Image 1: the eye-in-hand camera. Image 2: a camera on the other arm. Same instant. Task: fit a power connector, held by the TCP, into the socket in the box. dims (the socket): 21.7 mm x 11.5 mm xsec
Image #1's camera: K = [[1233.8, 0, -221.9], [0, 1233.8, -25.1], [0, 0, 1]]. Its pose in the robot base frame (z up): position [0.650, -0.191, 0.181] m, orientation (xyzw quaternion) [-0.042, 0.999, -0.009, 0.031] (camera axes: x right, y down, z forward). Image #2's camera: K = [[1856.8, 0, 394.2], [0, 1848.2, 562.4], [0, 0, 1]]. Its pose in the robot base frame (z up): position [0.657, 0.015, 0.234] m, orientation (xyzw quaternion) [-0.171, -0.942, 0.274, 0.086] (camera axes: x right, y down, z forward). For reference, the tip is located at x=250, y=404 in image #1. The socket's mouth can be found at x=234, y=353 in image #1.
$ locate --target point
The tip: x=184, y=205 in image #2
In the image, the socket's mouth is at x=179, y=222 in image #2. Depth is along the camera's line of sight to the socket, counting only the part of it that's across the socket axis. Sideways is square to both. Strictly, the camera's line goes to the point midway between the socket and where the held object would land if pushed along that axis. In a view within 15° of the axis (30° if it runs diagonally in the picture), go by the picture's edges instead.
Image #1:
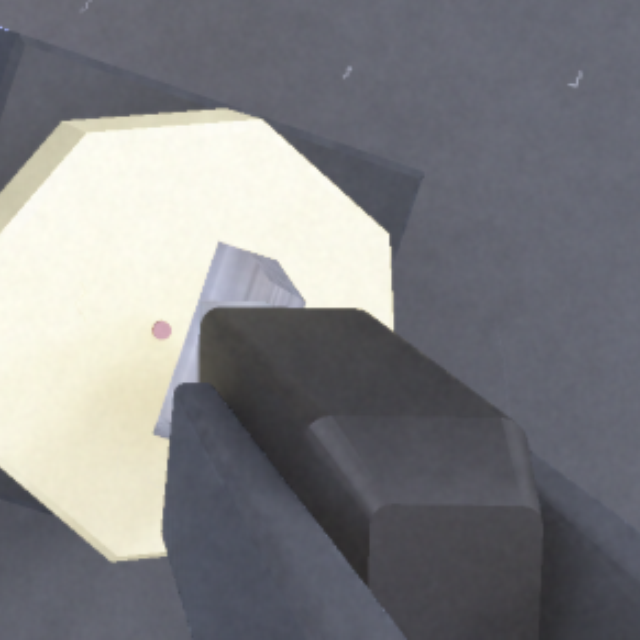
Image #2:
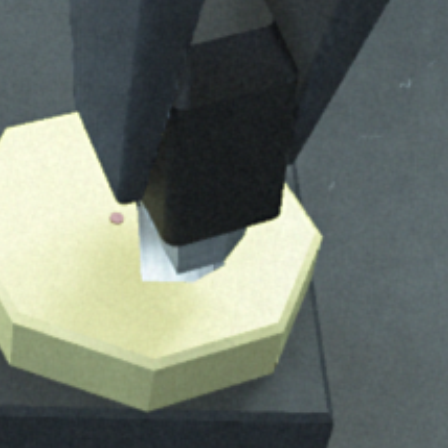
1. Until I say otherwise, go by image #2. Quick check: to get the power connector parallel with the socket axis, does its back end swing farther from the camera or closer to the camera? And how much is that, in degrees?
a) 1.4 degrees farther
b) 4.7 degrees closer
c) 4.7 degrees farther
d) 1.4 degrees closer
c
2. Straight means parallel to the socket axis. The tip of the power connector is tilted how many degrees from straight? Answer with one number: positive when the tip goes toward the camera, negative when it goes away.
-4.7°
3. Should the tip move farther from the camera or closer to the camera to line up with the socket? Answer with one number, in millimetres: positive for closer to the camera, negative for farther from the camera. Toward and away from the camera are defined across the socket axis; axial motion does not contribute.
-3
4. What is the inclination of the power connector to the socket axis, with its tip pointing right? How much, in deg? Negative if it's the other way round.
4.1
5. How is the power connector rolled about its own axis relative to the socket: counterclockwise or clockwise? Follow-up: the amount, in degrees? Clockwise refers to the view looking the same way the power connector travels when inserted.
18.8 degrees counterclockwise
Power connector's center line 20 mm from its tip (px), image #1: x=334, y=500
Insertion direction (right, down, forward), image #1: [-0.07, -0.03, 1.00]
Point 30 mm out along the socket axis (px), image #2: x=207, y=52
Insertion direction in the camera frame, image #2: [-0.21, 0.55, 0.81]
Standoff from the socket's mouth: 7 mm
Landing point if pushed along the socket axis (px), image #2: x=179, y=239
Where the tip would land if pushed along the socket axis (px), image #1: x=222, y=381
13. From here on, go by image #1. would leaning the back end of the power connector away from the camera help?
yes
